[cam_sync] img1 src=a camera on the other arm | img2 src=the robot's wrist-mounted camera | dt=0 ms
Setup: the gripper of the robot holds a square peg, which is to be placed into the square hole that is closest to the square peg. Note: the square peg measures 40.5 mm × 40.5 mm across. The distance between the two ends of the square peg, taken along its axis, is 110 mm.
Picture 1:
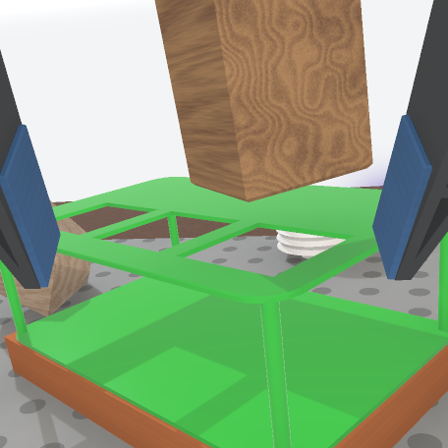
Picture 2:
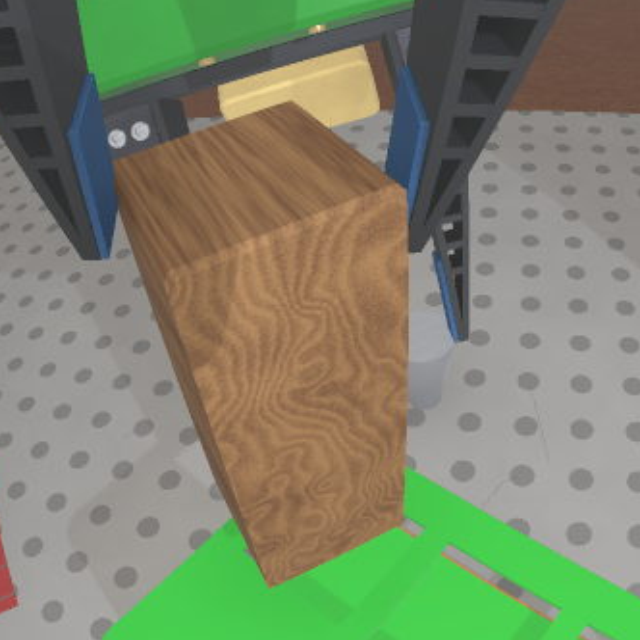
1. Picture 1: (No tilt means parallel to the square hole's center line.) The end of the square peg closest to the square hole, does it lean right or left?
It leans right.

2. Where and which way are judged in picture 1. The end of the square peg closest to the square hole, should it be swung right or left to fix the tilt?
It should be swung left.

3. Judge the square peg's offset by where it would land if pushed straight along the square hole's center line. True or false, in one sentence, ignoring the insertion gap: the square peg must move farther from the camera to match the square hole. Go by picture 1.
True, it must move farther from the camera.

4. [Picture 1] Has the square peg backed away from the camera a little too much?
No

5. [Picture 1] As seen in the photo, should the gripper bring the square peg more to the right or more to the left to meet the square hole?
It should bring it more to the left.

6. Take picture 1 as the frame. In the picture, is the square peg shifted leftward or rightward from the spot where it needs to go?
It's shifted rightward.

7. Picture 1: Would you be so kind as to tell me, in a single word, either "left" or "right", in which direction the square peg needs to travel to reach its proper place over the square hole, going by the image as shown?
left
